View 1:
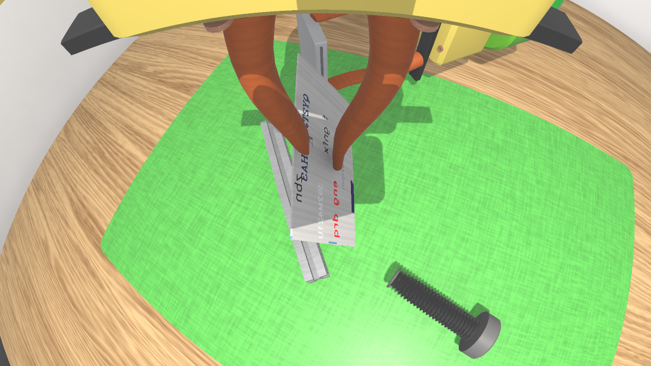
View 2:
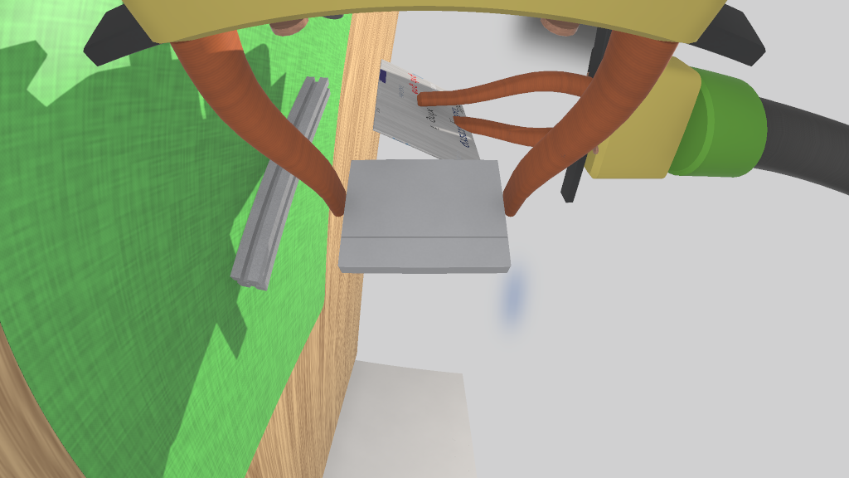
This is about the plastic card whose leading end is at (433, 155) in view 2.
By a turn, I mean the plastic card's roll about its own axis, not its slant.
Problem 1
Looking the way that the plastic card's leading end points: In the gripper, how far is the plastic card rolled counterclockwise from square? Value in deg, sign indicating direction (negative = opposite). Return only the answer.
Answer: +31
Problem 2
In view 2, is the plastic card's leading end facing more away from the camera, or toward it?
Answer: toward
